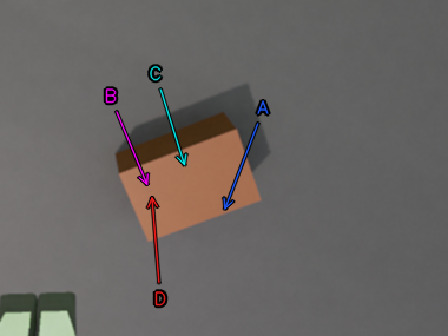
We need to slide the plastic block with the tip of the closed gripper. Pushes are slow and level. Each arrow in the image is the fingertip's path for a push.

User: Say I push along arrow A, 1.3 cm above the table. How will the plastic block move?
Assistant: It slides, and turns clockwise by about 30° (seen from above).
